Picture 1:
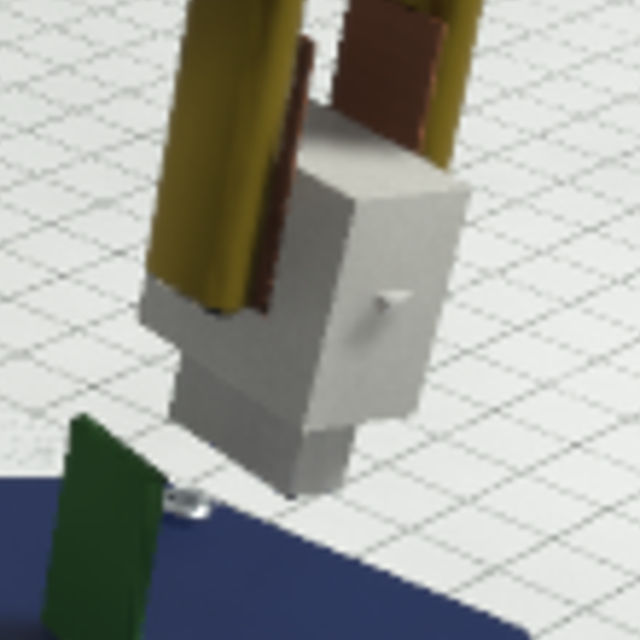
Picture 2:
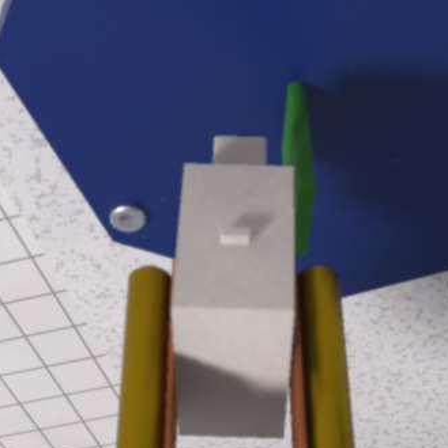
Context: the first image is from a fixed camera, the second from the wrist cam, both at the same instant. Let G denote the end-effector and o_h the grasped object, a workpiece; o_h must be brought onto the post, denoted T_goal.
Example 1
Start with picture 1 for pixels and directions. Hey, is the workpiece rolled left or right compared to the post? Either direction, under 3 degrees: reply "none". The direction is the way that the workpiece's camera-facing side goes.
none
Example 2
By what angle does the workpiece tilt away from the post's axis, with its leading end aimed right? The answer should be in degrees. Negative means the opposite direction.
-3
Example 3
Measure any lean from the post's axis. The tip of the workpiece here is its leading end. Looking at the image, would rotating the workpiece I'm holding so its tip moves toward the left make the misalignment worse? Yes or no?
Yes
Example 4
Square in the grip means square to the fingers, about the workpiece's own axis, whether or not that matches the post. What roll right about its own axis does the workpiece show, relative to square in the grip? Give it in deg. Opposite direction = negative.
0
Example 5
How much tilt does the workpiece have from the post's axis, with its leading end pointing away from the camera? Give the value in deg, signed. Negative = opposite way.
-3
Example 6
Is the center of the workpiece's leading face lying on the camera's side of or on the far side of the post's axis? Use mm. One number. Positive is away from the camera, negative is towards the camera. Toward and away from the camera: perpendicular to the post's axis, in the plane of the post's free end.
0
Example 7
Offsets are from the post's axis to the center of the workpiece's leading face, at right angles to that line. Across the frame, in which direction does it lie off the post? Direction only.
right
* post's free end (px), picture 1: (119, 443)
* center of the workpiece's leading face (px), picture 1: (252, 454)
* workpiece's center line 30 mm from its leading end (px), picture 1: (312, 194)
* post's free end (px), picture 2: (304, 224)
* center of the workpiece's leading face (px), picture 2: (239, 188)
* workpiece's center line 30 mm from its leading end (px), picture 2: (233, 343)
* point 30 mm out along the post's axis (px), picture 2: (320, 375)
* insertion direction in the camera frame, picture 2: [-0.03, -0.76, 0.65]
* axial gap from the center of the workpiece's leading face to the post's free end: 1 mm
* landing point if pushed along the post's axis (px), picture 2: (239, 183)
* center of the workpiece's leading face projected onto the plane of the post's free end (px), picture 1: (251, 463)
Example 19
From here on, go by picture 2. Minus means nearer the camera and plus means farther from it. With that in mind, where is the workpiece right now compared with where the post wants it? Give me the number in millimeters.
-10 mm
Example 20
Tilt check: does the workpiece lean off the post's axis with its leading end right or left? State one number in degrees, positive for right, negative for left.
4
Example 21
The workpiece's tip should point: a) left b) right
a
